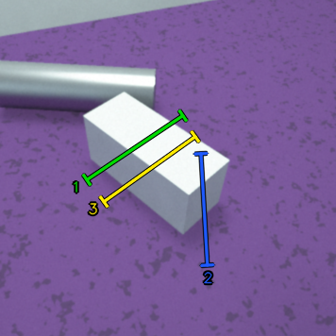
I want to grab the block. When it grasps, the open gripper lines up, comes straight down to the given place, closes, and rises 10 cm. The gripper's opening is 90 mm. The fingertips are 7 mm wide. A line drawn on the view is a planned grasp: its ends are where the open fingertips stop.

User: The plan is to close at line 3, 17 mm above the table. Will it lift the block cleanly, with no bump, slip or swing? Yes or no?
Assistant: Yes
